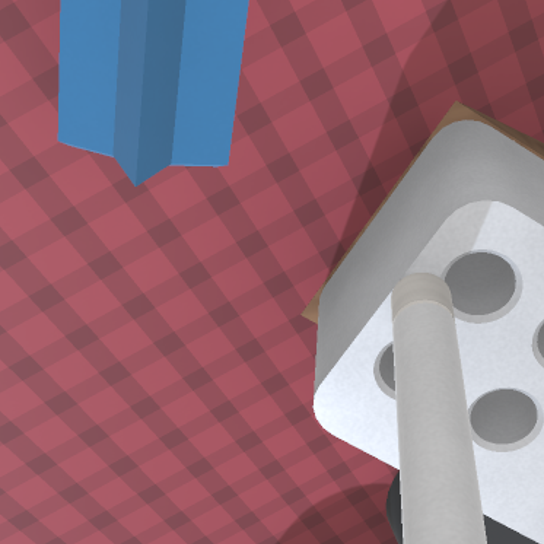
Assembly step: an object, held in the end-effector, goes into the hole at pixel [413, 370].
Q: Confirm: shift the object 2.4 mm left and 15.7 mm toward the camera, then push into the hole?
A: No. That move goes the wrong way. Move the object 2.4 mm left and 15.7 mm away from the camera. Then guide it straight in.
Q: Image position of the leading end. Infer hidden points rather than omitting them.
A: (420, 296)
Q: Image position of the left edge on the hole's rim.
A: (379, 372)
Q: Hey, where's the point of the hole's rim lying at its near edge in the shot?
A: (411, 340)
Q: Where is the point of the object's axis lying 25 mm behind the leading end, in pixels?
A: (428, 371)
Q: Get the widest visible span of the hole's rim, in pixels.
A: 69
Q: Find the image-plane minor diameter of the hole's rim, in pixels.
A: 58
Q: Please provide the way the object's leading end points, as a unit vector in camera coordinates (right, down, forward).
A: [0.00, -0.50, 0.87]
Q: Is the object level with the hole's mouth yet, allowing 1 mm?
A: Yes
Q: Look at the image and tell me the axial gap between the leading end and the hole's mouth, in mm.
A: 0.1
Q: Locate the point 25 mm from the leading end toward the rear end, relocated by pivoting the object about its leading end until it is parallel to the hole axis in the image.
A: (428, 371)
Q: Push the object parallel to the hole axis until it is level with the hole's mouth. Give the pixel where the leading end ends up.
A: (420, 296)
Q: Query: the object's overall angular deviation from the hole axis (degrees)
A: 0.0
